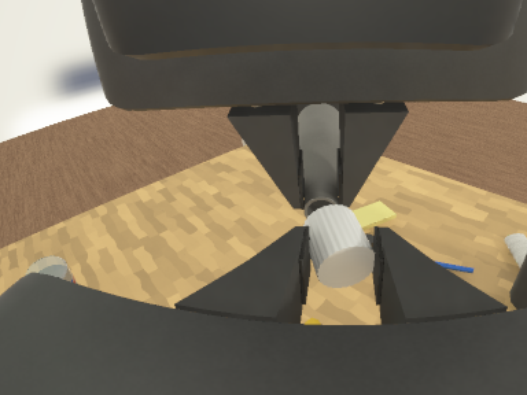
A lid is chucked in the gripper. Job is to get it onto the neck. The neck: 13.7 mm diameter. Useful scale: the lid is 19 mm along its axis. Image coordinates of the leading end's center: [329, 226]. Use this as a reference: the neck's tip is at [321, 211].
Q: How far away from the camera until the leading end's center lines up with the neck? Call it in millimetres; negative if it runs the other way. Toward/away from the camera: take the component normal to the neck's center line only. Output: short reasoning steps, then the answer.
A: Leading end at [329, 226], neck at [321, 211]
Gap along the axis ≈ 17.7 mm
Pushed straight on, it lands at [327, 196]
Its miss has a component of 15.5 px toward the camera
Scale that way ≈ 2.14 px/mm
Offset = 15.5 / 2.14 = 7.2 mm
Final answer: +7.2

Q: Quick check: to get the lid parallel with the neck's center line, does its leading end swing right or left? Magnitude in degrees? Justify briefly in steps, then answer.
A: Leading end at [329, 226]
10 mm back along its center line: [338, 246]
If it were straight, that would be at [330, 246]
The difference has a component of 7.6 px right
At about 3.28 px/mm, that's 7.6 / 3.28 = 2.3 mm
Its tail end leans asin(2.3 / 10) = 13° that way, so its leading end points left
Final answer: 13° right
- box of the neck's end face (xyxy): [303, 197, 339, 225]
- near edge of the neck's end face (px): [320, 197]
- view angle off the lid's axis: 45°
